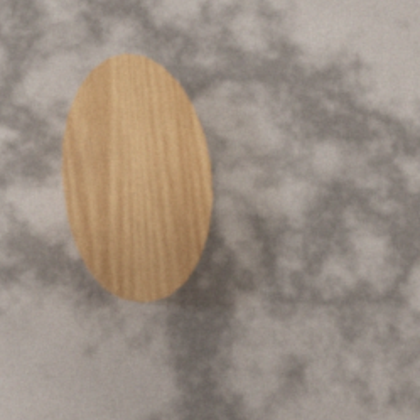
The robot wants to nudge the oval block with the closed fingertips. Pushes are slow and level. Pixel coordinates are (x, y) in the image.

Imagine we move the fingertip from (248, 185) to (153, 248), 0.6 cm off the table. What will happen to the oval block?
It slides, and turns clockwise by about 35° (seen from above).

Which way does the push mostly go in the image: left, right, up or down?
left
